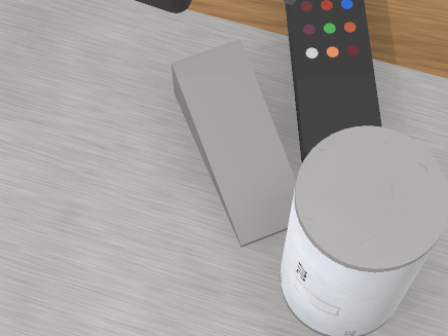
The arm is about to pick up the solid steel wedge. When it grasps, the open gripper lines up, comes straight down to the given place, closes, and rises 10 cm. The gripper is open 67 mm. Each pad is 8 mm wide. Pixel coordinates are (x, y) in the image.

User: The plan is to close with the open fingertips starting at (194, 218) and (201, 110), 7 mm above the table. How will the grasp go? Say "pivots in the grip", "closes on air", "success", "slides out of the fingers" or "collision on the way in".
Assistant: collision on the way in
